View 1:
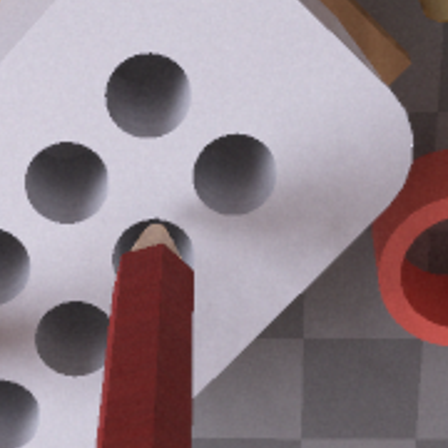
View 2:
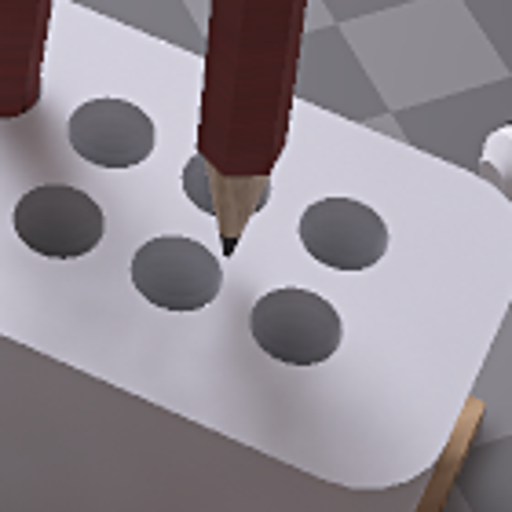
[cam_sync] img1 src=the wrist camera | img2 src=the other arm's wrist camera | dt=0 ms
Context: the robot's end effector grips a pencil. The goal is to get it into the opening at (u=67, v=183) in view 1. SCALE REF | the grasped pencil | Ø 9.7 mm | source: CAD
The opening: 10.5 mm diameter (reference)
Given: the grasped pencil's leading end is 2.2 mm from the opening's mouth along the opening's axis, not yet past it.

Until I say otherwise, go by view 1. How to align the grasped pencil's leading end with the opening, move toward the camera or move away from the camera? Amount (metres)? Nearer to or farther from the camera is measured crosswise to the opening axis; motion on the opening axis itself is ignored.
0.005 m toward
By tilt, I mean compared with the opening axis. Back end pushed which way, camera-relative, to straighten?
Toward the camera.
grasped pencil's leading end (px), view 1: [156, 220]
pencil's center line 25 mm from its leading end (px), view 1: [151, 306]
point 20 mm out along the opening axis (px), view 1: [69, 235]
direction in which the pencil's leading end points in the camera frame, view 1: [0.04, -0.50, 0.87]
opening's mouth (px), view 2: [226, 182]
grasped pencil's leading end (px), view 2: [228, 254]
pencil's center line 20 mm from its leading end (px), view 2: [242, 134]
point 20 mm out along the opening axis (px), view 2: [258, 70]
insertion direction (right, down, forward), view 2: [-0.10, 0.54, 0.84]
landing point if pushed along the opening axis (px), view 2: [224, 265]
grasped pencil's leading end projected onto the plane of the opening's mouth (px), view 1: [155, 215]
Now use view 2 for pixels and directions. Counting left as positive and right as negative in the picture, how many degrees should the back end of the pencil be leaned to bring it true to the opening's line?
-6°
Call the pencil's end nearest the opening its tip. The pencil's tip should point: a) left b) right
a
